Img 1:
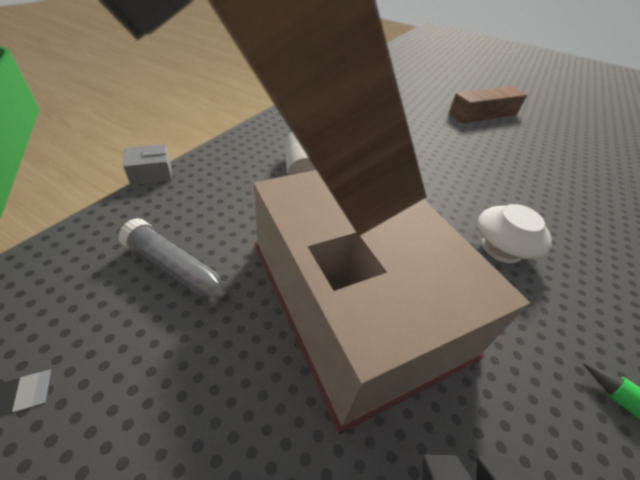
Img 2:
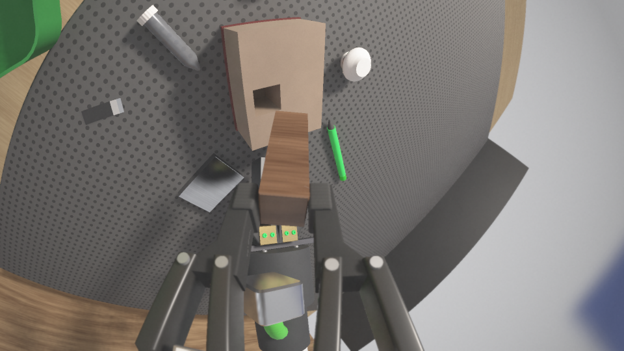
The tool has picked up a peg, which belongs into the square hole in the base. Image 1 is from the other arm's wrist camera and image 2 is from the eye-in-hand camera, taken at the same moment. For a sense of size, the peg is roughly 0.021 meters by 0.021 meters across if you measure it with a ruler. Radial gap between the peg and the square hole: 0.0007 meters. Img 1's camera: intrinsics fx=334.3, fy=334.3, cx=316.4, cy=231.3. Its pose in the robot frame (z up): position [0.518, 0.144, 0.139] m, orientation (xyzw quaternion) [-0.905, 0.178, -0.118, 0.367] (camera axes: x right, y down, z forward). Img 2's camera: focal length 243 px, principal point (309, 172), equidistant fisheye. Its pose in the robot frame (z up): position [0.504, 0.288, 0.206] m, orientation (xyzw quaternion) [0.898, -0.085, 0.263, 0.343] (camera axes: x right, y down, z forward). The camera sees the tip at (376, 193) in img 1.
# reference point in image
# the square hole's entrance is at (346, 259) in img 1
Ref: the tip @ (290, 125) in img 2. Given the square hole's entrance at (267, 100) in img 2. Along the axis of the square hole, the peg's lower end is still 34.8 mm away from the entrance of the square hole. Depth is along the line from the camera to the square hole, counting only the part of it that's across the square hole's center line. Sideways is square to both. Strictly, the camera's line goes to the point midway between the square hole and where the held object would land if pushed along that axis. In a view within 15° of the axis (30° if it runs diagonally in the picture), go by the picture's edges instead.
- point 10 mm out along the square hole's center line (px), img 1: (350, 240)
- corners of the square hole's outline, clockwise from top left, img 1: (307, 246), (357, 231), (387, 272), (333, 291)
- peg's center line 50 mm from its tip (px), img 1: (300, 29)
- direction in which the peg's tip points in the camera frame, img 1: [0.40, 0.49, 0.77]
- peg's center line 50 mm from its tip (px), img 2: (285, 174)
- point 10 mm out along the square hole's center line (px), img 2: (273, 105)
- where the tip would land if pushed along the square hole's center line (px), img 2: (269, 106)
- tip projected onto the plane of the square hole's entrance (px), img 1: (356, 268)

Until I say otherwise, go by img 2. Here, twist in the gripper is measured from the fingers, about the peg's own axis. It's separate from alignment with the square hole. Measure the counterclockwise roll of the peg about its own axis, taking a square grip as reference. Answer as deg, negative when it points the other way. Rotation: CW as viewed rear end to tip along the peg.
-6.4

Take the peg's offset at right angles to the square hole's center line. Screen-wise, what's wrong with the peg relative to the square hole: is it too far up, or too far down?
It's too far down on the screen.

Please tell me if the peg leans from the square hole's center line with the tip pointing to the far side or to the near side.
far side

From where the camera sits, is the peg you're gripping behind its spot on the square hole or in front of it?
Behind

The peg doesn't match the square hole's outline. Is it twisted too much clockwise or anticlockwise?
clockwise

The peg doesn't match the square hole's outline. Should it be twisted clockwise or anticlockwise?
anticlockwise
